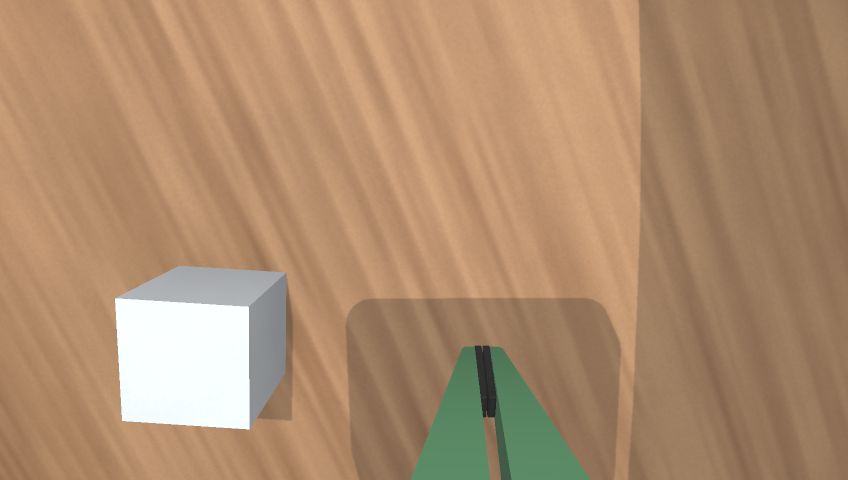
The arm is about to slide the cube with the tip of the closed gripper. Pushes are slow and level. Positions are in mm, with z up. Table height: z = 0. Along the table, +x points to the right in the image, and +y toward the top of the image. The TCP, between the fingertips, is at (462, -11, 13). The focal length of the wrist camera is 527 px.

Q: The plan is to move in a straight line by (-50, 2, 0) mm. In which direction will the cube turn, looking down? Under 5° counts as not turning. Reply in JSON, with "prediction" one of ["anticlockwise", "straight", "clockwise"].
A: {"prediction": "straight"}

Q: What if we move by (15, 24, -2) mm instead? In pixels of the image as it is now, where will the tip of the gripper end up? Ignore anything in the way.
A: (553, 246)

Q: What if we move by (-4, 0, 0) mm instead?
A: (463, 354)

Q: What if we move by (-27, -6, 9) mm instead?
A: (351, 398)
